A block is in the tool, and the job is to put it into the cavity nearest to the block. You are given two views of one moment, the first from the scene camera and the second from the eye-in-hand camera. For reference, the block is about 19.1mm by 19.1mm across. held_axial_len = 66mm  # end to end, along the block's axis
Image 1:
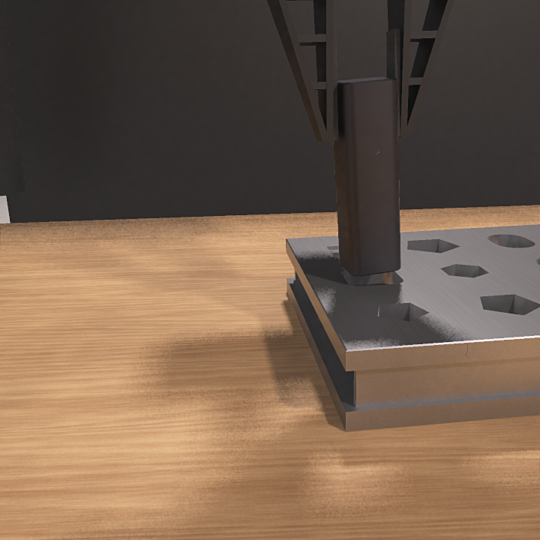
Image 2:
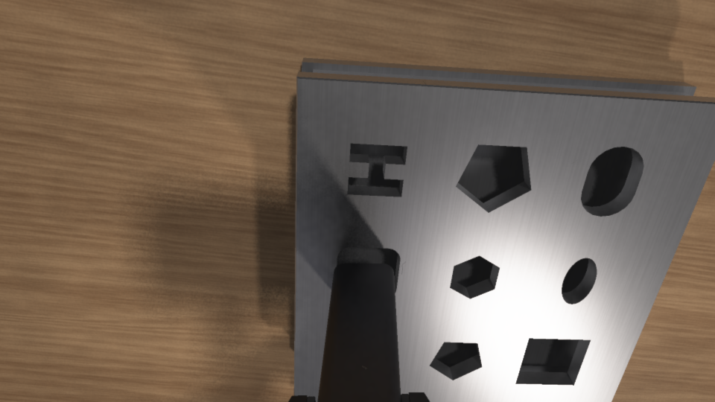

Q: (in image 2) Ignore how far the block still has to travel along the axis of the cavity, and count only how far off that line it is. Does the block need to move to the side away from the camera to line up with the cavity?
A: No
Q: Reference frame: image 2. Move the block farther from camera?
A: No
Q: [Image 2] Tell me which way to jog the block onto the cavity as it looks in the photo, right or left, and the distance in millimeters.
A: Right, 1 millimeter
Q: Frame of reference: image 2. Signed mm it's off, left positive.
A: 1 mm
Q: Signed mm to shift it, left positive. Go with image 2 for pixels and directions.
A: -1 mm
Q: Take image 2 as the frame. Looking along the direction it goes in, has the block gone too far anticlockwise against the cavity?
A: Yes
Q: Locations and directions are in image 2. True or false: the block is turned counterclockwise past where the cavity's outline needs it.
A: True
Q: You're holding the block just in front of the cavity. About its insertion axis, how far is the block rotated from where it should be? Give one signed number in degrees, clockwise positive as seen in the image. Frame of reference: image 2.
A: -5°
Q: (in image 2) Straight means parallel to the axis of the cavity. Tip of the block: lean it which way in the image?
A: Left
